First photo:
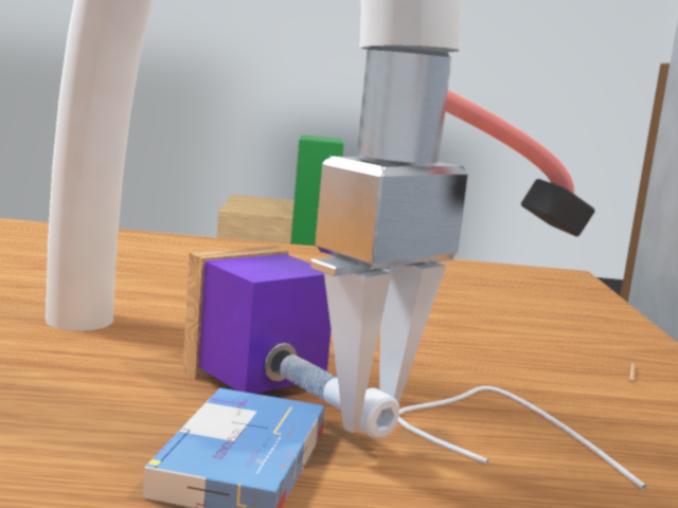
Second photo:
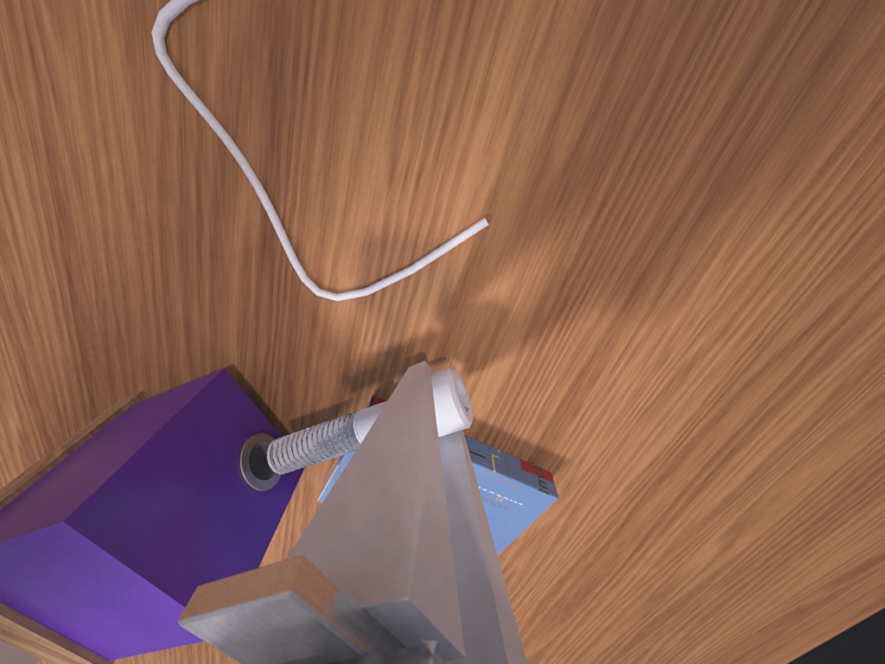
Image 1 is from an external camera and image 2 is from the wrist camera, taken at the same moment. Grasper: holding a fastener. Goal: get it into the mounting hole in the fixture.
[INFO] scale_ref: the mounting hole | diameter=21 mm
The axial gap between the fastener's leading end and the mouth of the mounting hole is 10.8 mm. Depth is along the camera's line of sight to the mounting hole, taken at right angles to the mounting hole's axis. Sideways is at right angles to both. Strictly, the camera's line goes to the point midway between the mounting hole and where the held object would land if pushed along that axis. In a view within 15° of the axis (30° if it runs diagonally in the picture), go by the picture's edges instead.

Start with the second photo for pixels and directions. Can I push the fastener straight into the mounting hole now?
Yes. It's lined up and straight, so push it straight in.
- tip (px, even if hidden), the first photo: (289, 366)
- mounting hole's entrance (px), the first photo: (281, 362)
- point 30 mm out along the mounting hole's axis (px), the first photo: (304, 374)
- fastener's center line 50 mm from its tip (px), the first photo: (329, 388)
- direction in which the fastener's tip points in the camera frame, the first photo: [-0.64, -0.23, 0.73]
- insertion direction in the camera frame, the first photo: [-0.65, -0.22, 0.73]
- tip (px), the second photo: (279, 456)
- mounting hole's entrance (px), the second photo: (263, 460)
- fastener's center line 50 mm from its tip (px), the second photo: (357, 430)
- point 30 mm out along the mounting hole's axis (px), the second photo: (308, 446)
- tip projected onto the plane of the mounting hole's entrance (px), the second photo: (263, 461)
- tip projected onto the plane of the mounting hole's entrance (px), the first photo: (281, 361)
